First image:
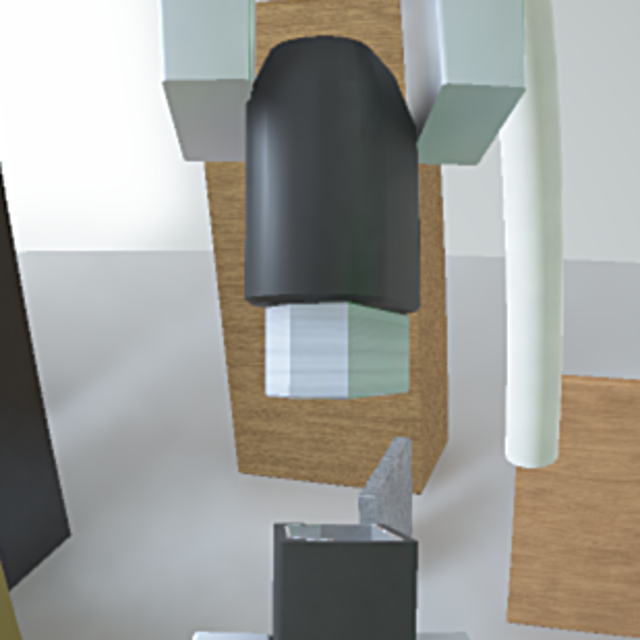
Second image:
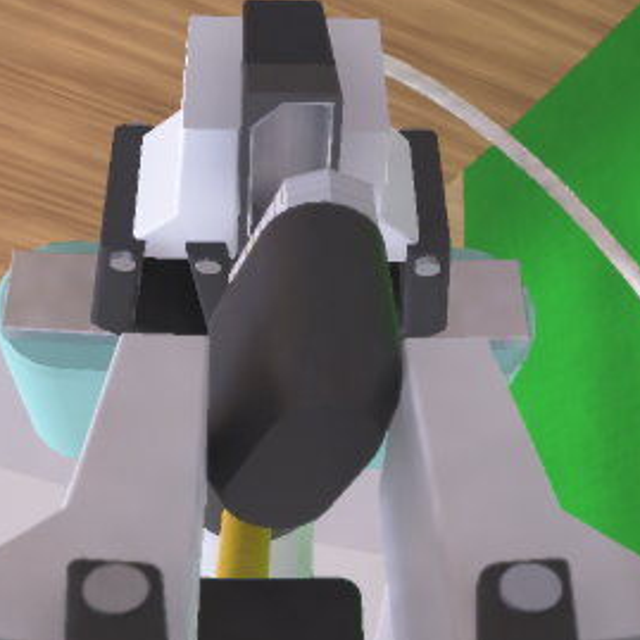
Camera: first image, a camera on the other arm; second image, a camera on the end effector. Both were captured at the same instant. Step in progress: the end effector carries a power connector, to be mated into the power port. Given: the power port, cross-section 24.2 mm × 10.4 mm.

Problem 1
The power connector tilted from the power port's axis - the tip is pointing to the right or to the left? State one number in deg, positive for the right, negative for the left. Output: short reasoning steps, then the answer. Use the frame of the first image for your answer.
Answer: Tip at (338, 394)
30 mm back along its center line: (336, 127)
If it were straight, that would be at (335, 136)
The difference has a component of 1.3 px to the right
At about 8.72 px/mm, that's 1.3 / 8.72 = 0.1 mm
Its back end leans asin(0.1 / 30) = 0° that way
Answer: 0

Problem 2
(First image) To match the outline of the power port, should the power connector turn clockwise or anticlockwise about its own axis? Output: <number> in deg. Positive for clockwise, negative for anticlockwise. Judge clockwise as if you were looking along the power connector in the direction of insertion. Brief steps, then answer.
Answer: Across its tip, its midline runs from (295, 394) to (381, 395)
Matched to the power port, that would run from (292, 394) to (383, 394)
So it's rolled about 23° clockwise
Answer: -23

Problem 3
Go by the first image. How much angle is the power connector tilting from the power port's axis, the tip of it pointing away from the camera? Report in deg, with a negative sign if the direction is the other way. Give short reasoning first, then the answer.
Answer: If it were straight, the power connector would be seen about 95° from end-on
It's seen about 88° from end-on
Its back end leans 95 - 88 = 7° nearer to the camera, so its tip points further from the camera
Answer: 7

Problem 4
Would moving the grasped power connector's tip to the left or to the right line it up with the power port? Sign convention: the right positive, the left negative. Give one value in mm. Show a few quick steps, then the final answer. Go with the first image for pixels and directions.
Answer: Tip at (338, 394), power port at (337, 531)
Gap along the axis ≈ 15.0 mm
Pushed straight in, it lands at (336, 531)
Its miss has a component of 0.2 px to the left
Scale that way ≈ 9.16 px/mm
Offset = 0.2 / 9.16 = 0.0 mm
Answer: 0.0

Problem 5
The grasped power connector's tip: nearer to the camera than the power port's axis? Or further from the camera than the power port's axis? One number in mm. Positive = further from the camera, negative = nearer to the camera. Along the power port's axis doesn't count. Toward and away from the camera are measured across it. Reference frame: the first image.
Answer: 0.0

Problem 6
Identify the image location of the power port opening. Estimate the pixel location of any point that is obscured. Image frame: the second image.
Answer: (288, 183)

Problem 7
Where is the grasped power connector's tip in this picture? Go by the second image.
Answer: (292, 239)

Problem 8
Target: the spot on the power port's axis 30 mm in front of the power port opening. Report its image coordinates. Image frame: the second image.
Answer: (297, 309)

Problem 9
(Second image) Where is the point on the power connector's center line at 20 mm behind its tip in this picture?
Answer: (296, 351)

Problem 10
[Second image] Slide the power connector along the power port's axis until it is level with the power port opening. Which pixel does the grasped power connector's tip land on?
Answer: (288, 183)

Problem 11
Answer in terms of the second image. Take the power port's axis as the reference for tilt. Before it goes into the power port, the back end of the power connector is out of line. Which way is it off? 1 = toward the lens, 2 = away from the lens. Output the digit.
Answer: 2
